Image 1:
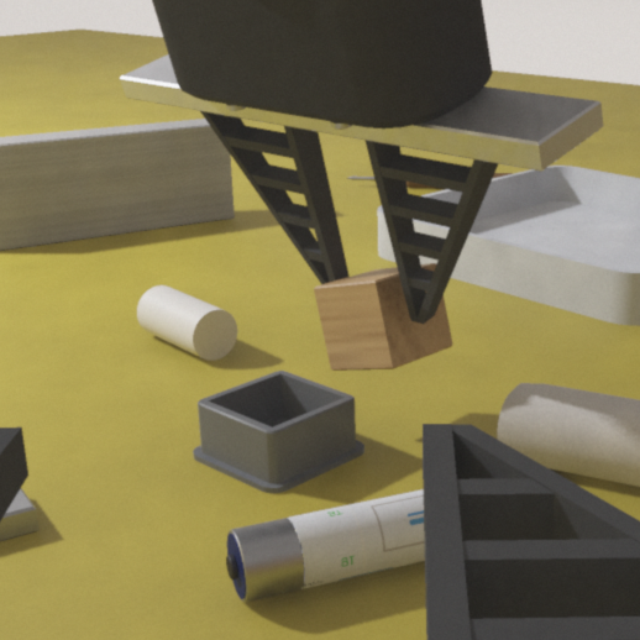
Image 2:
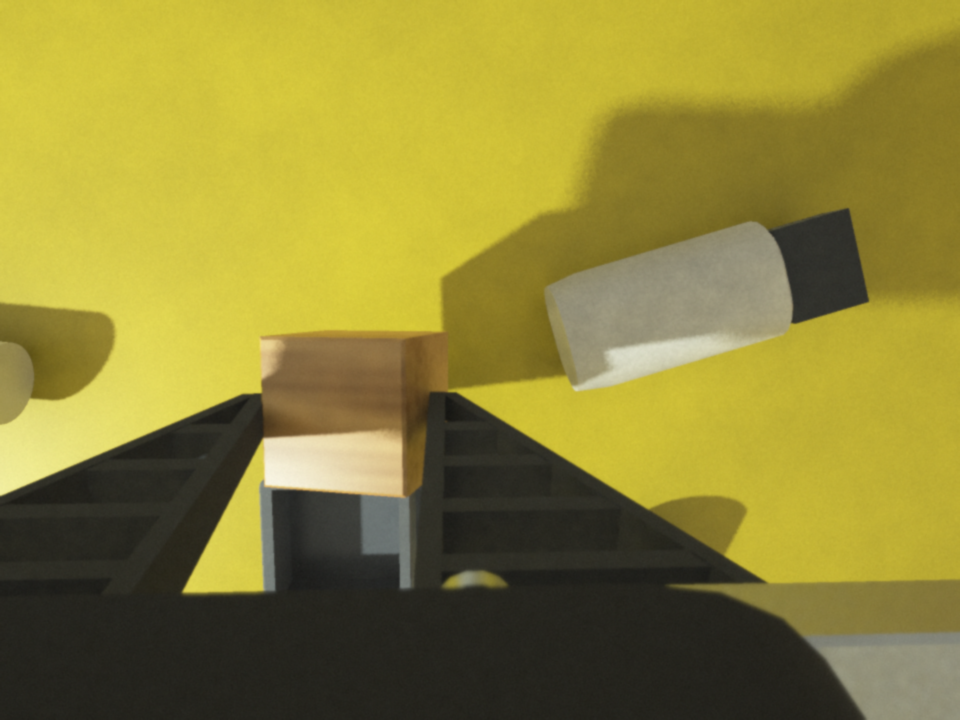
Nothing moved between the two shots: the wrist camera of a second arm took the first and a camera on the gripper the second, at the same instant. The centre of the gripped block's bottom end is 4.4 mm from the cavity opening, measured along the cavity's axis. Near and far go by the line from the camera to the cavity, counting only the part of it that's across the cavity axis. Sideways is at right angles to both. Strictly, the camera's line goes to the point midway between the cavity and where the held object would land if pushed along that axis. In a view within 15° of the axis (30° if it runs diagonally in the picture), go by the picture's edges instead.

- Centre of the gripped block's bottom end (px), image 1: [392, 358]
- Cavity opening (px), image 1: [276, 399]
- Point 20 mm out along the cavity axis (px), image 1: [272, 321]
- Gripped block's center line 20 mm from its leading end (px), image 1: [376, 281]
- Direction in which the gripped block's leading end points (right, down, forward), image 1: [0.19, 0.97, 0.18]
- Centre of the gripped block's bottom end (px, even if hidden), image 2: [387, 394]
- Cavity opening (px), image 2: [336, 549]
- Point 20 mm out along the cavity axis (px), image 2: [313, 602]
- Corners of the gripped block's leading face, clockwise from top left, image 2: [330, 332], [446, 334], [446, 457], [332, 450]
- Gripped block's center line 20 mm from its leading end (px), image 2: [336, 413]
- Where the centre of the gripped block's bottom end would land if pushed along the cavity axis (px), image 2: [390, 390]
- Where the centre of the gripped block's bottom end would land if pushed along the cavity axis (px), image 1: [392, 374]
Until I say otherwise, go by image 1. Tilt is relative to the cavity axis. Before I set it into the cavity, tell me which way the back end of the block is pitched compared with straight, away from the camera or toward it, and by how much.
Away from the camera by 12°
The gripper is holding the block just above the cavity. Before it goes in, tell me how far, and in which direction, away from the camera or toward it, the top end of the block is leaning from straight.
12 degrees, away from the camera
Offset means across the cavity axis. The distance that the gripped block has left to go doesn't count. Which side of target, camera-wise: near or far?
Far.
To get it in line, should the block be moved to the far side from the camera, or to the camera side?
To the camera side, 13 mm.
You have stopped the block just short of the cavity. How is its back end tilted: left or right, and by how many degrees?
Left, 10°
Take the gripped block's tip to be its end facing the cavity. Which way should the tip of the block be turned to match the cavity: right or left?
Left
